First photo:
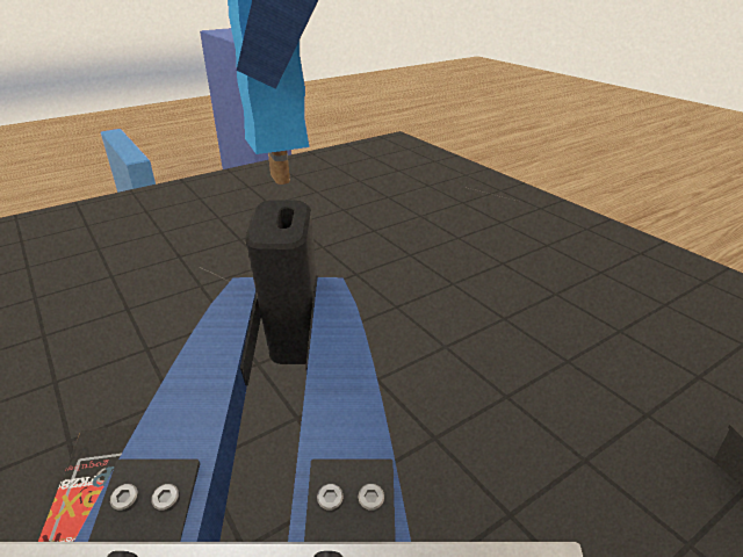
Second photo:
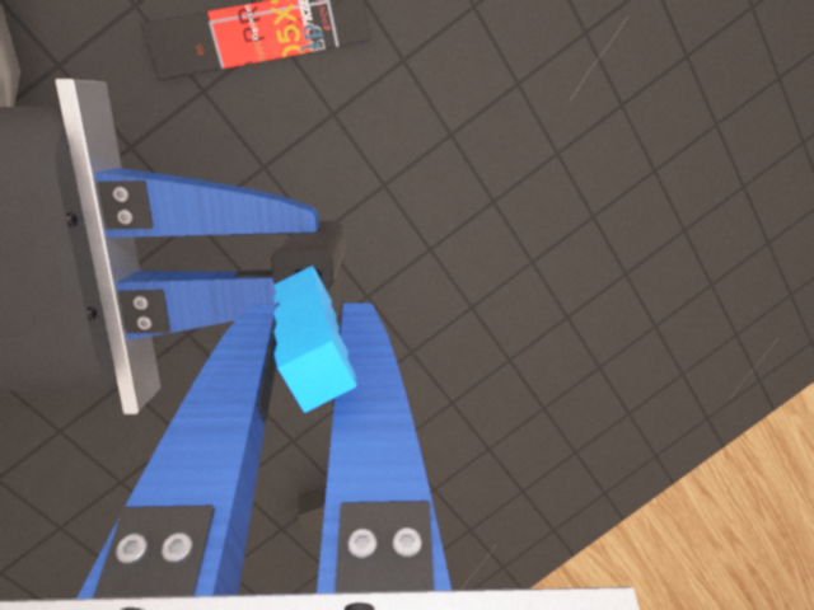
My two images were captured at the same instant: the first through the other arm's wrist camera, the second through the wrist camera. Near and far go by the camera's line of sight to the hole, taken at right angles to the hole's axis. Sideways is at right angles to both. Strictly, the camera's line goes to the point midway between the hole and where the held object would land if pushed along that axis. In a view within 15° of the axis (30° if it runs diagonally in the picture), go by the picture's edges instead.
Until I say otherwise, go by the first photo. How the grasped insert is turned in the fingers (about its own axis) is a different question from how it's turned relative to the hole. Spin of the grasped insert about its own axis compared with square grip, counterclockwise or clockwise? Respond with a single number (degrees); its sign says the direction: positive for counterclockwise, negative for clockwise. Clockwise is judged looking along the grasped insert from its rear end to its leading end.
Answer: 23
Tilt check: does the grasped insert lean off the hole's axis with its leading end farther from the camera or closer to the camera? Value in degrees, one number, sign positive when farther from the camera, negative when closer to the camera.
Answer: -12
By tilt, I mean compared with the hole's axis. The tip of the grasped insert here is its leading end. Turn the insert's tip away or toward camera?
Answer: away
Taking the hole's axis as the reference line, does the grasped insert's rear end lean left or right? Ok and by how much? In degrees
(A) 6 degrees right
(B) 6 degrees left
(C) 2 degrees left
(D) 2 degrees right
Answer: D
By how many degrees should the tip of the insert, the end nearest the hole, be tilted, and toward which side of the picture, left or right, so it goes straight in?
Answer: 2° to the right
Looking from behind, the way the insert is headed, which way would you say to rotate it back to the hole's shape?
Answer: Clockwise.
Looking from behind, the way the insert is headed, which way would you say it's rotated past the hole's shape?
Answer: Counterclockwise.
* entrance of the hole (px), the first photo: (285, 217)
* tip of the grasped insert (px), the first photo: (280, 178)
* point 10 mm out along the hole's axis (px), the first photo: (281, 184)
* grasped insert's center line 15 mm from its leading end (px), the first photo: (273, 116)
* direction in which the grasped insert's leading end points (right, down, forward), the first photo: [0.01, 0.85, 0.52]
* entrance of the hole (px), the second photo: (307, 274)
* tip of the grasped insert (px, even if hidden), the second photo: (301, 285)
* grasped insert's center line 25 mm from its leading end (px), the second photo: (306, 309)
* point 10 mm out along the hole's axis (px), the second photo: (302, 283)
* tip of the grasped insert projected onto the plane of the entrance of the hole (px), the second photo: (307, 274)
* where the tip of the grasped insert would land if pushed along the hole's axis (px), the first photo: (285, 217)
